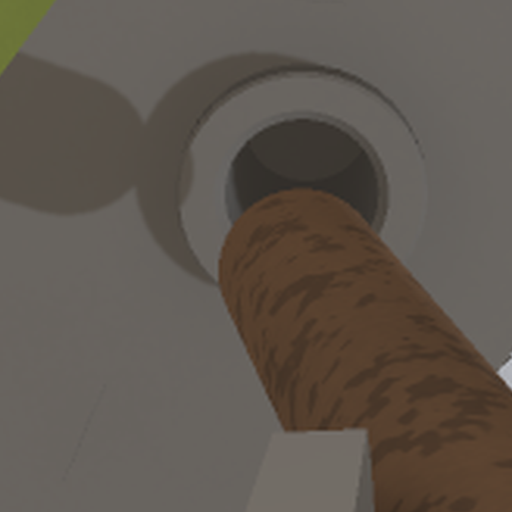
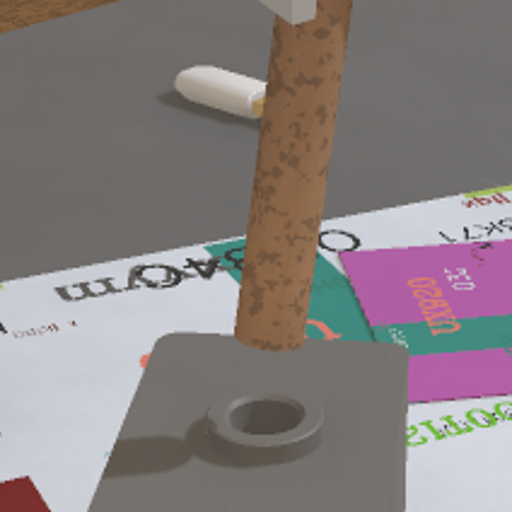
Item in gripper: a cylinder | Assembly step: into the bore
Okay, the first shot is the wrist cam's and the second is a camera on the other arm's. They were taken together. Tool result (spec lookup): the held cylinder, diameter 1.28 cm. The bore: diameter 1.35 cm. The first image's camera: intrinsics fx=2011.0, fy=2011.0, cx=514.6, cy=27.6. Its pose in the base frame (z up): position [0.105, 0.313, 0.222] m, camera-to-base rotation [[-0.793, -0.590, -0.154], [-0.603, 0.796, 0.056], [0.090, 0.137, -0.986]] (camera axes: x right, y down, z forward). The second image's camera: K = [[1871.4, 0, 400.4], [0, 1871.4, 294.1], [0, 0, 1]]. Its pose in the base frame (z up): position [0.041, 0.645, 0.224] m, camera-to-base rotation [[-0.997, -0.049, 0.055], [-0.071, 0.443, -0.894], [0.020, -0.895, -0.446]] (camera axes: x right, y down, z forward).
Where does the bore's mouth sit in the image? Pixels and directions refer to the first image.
(301, 196)
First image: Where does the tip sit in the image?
(298, 268)
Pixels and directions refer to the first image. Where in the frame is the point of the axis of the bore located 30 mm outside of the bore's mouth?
(295, 287)
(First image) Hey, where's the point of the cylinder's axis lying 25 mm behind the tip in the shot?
(354, 354)
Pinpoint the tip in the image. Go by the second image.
(268, 337)
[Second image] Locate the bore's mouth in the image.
(264, 413)
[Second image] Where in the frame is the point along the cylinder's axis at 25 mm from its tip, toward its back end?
(286, 207)
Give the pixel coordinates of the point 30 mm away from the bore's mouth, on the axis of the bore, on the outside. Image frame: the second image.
(262, 268)
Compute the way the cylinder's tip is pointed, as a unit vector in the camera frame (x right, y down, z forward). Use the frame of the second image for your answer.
[-0.15, 0.93, 0.35]
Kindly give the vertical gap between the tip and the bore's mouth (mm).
17.0 mm
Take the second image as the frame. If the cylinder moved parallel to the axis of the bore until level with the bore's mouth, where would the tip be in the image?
(270, 418)
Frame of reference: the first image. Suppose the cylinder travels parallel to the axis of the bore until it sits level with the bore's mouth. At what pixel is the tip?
(302, 218)
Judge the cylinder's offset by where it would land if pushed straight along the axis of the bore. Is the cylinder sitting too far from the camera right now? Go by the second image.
No
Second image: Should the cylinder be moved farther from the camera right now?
Yes
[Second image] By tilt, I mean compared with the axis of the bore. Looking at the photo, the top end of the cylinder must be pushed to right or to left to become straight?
left
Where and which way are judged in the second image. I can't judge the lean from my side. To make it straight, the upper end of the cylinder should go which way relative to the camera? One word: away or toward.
toward
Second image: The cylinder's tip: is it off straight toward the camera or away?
Toward, by 5°.
